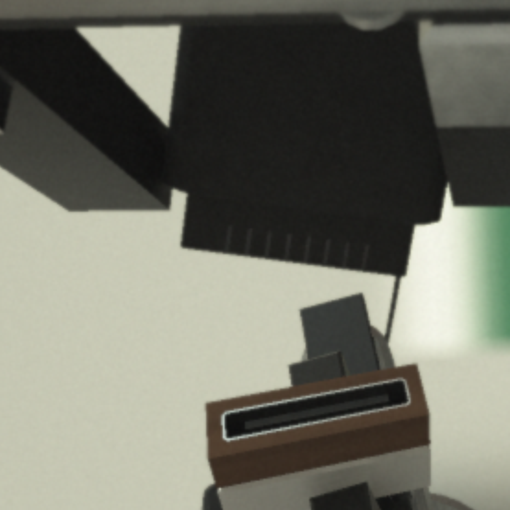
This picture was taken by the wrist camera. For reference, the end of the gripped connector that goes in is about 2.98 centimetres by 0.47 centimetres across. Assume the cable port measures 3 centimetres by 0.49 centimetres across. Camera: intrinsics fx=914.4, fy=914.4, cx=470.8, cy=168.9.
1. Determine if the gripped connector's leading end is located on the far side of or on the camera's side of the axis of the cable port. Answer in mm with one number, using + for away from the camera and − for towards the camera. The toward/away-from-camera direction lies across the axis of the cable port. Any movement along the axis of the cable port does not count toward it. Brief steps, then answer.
Leading end at [296, 258], cable port at [317, 408]
Gap along the axis ≈ 39.9 mm
Pushed straight in, it lands at [321, 428]
Its miss has a component of 20.4 px towards the camera
Scale that way ≈ 5.12 px/mm
Offset = 20.4 / 5.12 = 4.0 mm
So: -4.0
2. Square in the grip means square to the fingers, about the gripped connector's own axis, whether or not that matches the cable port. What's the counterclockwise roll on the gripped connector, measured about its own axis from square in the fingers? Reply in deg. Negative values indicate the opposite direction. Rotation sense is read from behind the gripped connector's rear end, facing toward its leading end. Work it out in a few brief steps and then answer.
Across its leading end, its midline runs from [182, 243] to [405, 272]
Square in the fingers, that would run from [187, 237] to [404, 278]
So it's rolled about 10° counterclockwise
So: 10
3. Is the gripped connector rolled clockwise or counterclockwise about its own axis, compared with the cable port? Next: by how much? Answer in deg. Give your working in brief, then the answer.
Across its leading end, its midline runs from [182, 243] to [405, 272]
Matched to the cable port, that would run from [180, 248] to [402, 266]
So it's rolled about 9° clockwise
So: clockwise, 9°
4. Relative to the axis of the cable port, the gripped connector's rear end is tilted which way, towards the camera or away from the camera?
away
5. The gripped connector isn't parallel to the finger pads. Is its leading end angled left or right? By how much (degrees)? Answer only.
left, 12°
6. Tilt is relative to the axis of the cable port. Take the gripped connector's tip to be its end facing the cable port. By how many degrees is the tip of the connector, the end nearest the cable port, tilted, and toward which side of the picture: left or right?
16° to the left
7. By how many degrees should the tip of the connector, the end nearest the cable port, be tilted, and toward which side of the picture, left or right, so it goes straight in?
16° to the right
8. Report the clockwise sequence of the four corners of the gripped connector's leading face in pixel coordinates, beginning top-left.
[185, 237], [404, 267], [406, 278], [179, 248]
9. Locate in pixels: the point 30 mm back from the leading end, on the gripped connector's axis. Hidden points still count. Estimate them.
[329, 37]
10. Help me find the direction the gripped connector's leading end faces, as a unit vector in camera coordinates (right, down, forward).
[-0.18, 0.96, 0.20]
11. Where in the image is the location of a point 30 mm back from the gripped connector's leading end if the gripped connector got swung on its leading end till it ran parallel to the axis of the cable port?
[268, 73]
